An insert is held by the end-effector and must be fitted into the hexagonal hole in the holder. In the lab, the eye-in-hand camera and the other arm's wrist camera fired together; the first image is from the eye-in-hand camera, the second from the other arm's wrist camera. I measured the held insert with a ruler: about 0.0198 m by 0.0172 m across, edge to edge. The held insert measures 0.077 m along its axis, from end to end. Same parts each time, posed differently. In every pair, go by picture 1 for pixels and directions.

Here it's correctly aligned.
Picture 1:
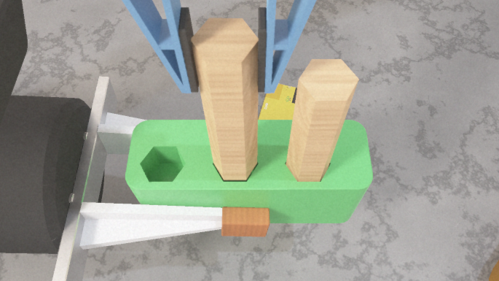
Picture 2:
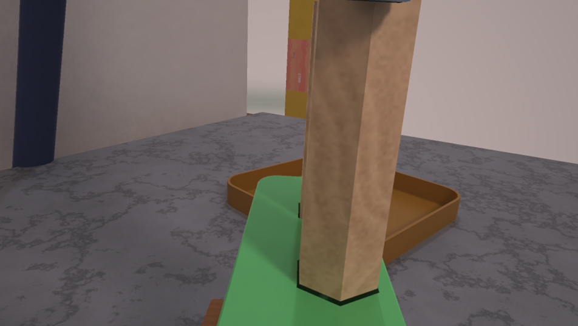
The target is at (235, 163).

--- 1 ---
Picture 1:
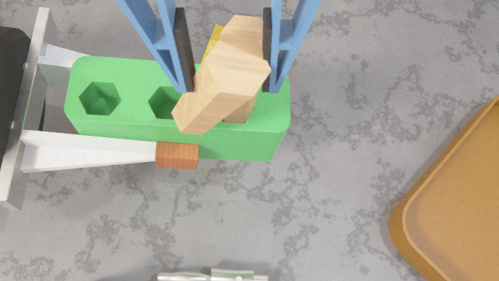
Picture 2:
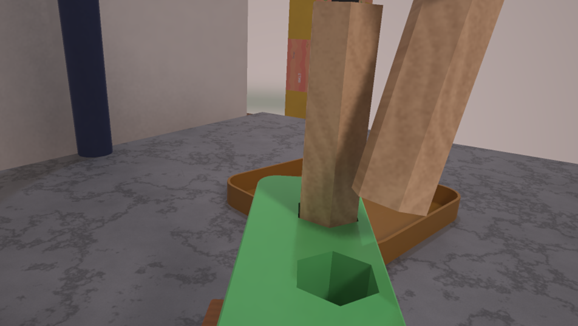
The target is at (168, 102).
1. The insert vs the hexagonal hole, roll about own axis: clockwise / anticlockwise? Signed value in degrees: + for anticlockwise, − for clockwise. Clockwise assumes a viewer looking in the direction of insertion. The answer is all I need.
0
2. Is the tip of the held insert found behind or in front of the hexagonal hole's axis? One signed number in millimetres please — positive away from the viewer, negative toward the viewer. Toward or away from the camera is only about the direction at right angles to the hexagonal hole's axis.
-14.6
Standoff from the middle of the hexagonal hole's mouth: 13.8 mm

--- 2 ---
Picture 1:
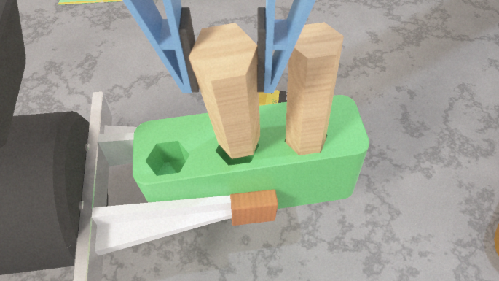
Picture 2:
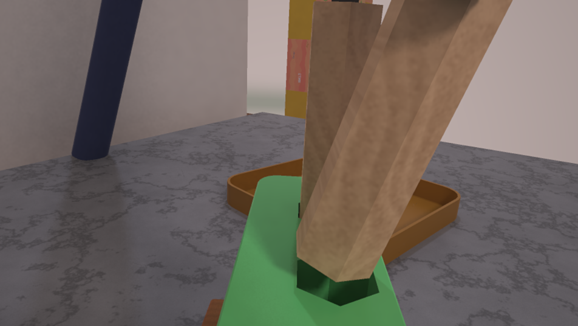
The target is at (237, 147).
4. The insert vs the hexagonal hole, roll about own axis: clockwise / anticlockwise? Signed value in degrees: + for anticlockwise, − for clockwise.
2
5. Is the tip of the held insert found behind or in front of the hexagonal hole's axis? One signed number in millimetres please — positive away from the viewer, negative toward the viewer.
1.4
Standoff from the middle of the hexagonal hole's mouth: 4.7 mm

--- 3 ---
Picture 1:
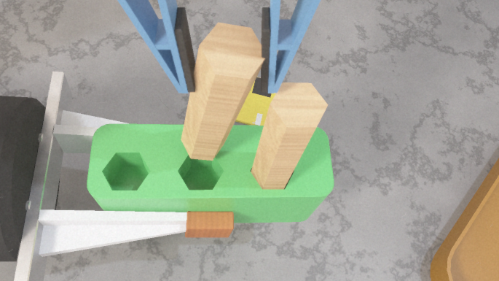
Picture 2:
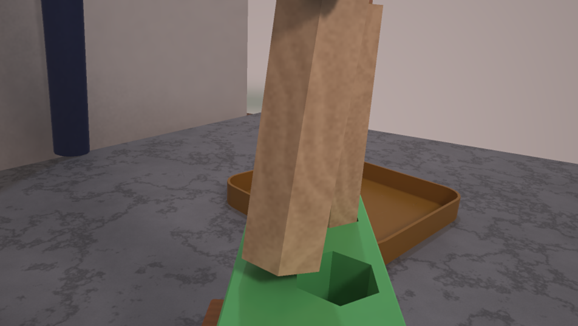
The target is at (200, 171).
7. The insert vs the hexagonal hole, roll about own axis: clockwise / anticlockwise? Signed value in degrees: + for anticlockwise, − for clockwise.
-3
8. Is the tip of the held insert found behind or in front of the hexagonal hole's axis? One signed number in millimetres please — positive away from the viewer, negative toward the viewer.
12.7
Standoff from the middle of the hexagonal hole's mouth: 4.1 mm

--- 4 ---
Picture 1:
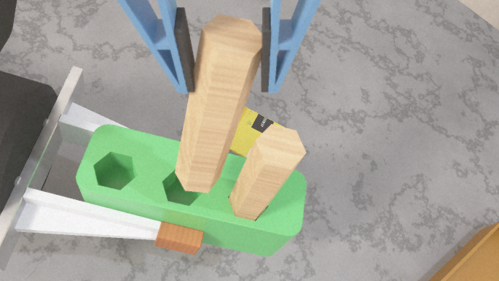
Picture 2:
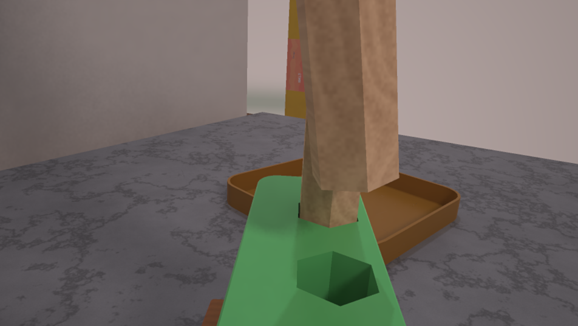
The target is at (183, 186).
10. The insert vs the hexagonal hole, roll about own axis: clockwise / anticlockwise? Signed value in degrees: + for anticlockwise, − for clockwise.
9
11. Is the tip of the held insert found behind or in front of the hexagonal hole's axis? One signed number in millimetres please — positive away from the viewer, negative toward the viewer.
-2.7
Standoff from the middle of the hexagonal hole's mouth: 22.8 mm

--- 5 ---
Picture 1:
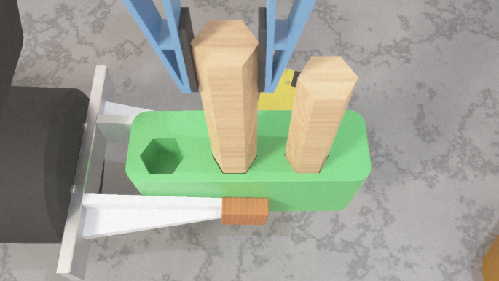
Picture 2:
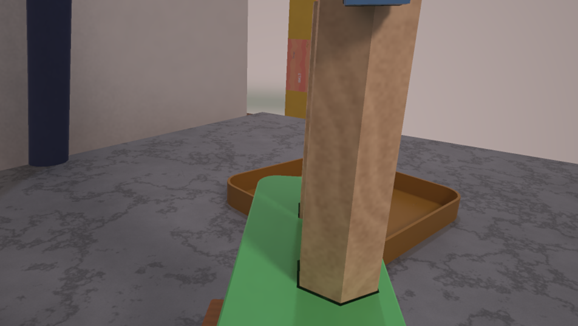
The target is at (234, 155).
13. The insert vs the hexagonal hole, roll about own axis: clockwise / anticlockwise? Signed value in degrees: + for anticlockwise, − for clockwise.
0
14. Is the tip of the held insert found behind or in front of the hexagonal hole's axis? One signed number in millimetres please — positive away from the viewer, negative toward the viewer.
-0.1
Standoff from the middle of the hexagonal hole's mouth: 0.2 mm
